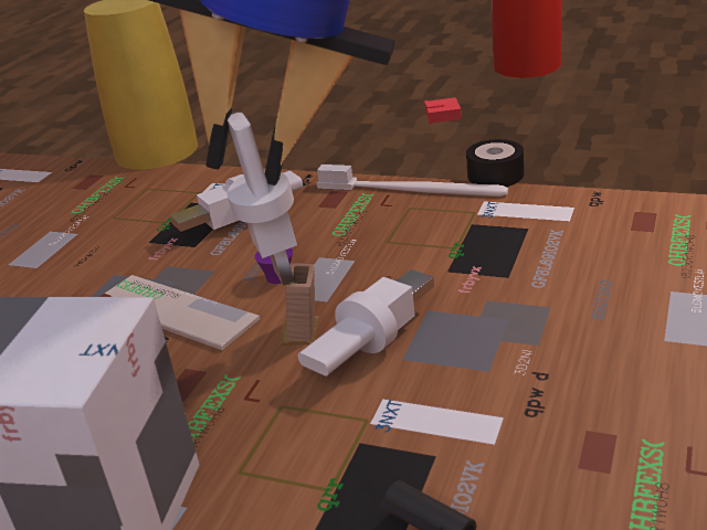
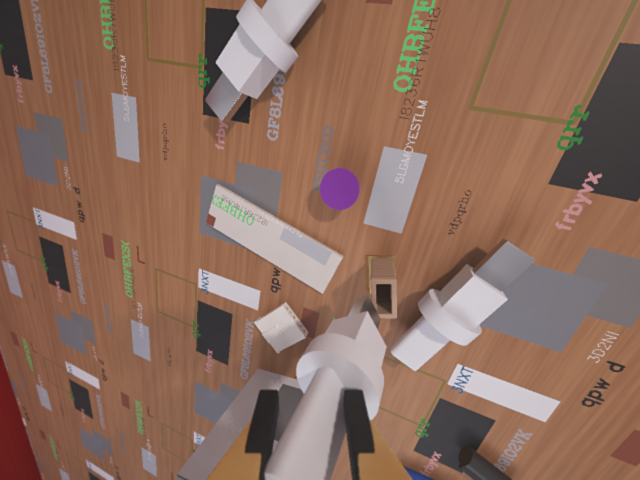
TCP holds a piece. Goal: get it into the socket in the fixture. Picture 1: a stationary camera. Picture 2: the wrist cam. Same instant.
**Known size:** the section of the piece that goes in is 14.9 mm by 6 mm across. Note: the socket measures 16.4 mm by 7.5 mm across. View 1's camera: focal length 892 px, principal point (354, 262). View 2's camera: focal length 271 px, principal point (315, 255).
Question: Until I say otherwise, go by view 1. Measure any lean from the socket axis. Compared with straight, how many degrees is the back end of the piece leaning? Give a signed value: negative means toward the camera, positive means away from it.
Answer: -2.9°
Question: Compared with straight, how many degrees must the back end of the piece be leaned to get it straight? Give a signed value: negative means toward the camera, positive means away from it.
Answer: +2.9°
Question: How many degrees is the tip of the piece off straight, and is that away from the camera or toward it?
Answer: 2.9°, away from the camera
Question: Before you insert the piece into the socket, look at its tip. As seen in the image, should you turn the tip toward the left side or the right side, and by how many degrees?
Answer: The left side, 12.2 degrees
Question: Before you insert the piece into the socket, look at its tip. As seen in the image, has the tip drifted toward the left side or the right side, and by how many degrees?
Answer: The right side, 12.2 degrees
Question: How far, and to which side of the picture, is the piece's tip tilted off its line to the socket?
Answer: 12.2° to the right
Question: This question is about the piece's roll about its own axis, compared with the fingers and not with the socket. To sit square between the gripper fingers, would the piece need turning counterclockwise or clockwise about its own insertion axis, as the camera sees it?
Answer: Clockwise
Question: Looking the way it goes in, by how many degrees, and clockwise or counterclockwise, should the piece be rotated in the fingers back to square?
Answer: It should be rotated 31.3° clockwise back to square.
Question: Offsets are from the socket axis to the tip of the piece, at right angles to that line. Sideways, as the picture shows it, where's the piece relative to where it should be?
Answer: Too far left
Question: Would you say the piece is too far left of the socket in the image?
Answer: Yes
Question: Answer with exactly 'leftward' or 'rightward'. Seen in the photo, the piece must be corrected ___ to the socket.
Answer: rightward
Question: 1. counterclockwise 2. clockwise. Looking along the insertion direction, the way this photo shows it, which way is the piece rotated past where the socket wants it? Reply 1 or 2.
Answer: 1
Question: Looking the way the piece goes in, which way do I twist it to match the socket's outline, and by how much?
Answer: Clockwise, 23.7°
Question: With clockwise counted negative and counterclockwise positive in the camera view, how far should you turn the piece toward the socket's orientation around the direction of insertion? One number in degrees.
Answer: -23.7°
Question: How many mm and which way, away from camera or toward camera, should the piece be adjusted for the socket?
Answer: 3 mm away from the camera.
